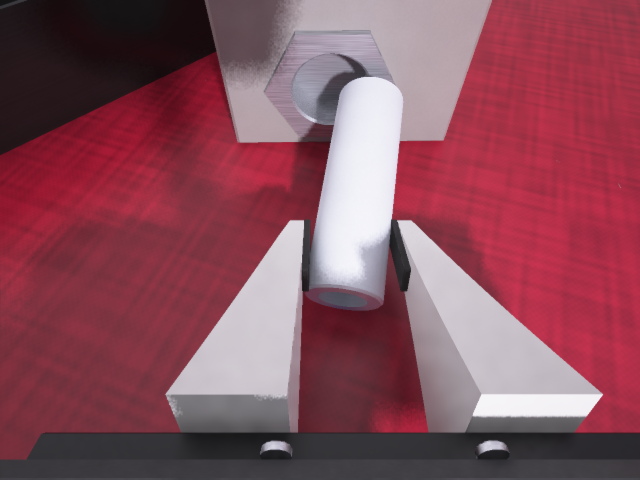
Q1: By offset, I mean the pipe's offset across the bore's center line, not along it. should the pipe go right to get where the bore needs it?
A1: no
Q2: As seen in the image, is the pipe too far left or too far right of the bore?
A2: Too far right
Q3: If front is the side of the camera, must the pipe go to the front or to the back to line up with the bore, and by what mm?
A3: To the front, 3.0 mm.
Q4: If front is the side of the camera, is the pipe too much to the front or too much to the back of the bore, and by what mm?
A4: Too much to the back, 3.0 mm.
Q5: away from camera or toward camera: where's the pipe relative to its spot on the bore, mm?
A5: away from camera, 3.0 mm
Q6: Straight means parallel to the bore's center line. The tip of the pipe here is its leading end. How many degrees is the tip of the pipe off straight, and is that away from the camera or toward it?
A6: 8°, toward the camera
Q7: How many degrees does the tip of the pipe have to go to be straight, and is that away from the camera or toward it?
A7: 8°, away from the camera
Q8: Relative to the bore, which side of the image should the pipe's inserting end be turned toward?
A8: Left
